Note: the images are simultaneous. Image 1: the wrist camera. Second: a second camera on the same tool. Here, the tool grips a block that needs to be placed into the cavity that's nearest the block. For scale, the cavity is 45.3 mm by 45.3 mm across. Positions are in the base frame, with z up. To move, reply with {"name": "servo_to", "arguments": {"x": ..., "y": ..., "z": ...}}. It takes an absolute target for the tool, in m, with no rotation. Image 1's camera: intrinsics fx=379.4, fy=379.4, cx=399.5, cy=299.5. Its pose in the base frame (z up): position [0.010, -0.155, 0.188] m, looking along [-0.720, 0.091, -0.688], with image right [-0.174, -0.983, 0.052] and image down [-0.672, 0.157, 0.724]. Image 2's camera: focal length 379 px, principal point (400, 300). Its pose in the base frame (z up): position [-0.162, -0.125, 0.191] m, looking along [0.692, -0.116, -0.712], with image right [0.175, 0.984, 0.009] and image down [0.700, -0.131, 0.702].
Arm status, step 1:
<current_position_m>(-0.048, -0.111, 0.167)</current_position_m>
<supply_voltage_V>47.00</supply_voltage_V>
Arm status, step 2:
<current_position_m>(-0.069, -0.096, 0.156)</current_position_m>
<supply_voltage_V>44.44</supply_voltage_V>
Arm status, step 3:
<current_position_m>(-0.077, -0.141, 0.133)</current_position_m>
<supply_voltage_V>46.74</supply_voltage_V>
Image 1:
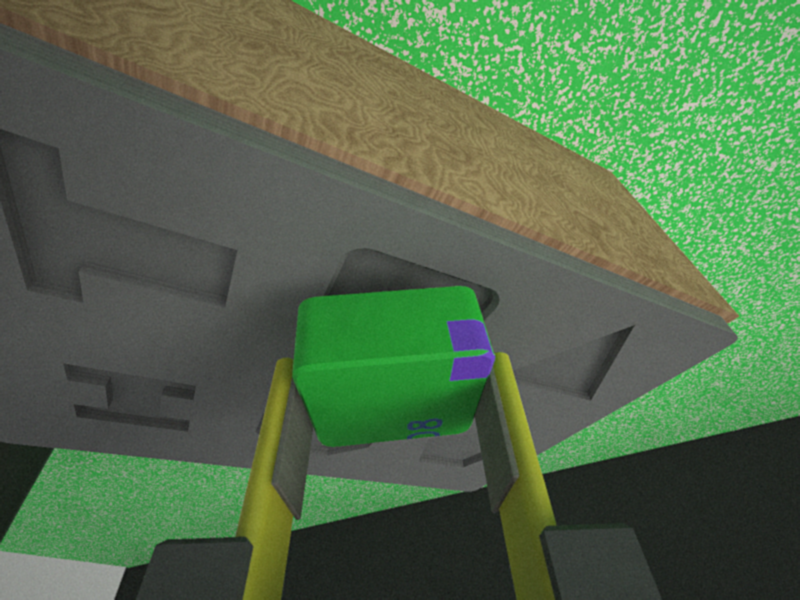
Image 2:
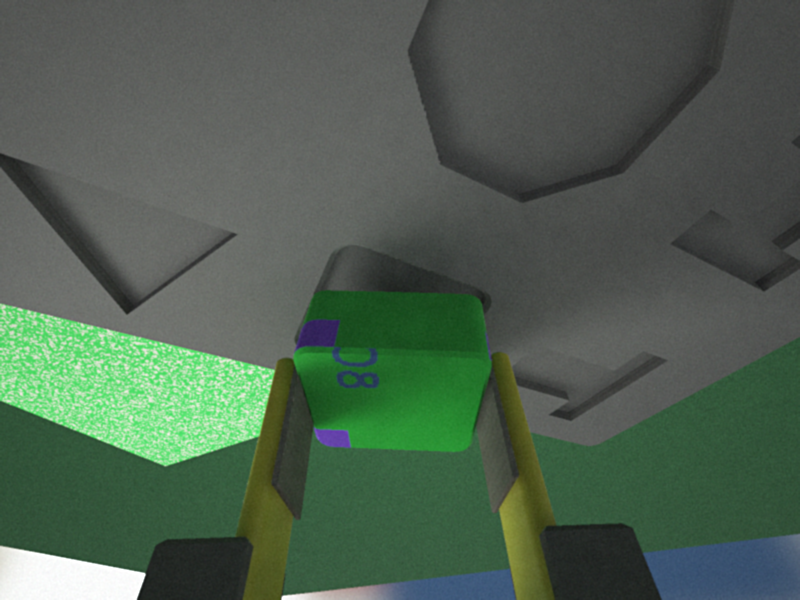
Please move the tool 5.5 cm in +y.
{"name": "servo_to", "arguments": {"x": -0.077, "y": -0.086, "z": 0.133}}

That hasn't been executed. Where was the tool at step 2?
(-0.069, -0.096, 0.156)
